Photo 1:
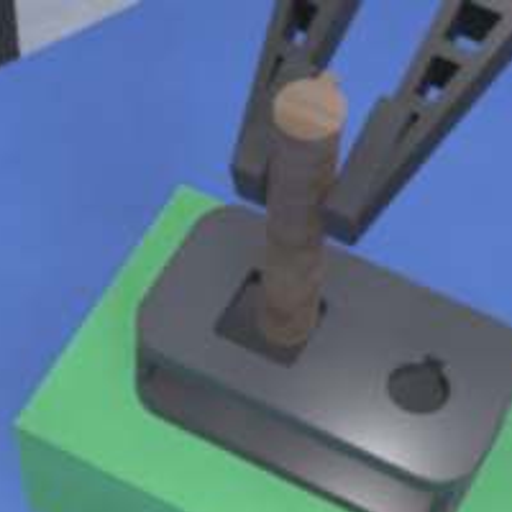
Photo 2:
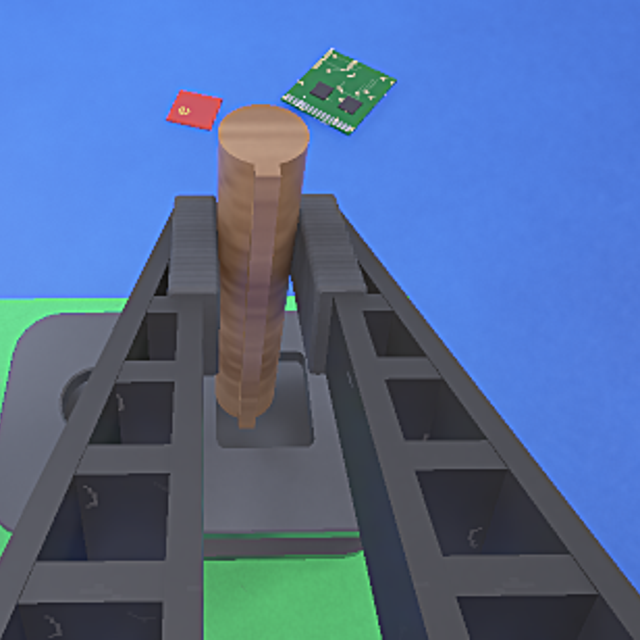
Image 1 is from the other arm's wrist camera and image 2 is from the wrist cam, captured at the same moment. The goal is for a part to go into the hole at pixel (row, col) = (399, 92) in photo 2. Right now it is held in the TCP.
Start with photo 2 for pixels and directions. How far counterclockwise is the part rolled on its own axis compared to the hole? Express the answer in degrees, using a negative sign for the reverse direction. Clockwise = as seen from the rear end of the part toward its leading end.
0

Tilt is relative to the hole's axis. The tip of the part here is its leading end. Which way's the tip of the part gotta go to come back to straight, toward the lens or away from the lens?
Away

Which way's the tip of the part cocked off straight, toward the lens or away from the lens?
Toward

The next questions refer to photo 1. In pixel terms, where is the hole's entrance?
(418, 386)

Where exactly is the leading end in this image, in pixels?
(286, 320)

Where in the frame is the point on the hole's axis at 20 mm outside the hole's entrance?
(439, 329)

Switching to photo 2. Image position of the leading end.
(244, 389)

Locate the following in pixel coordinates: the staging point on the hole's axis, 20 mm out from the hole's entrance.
(77, 356)

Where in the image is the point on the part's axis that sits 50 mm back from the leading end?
(257, 219)

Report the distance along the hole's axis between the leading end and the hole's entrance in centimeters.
0.24 cm

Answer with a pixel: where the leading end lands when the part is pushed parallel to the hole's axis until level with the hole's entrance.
(244, 394)

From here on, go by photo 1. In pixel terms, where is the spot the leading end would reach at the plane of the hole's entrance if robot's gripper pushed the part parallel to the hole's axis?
(285, 327)

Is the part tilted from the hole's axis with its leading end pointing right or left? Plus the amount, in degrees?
Right, 1 deg
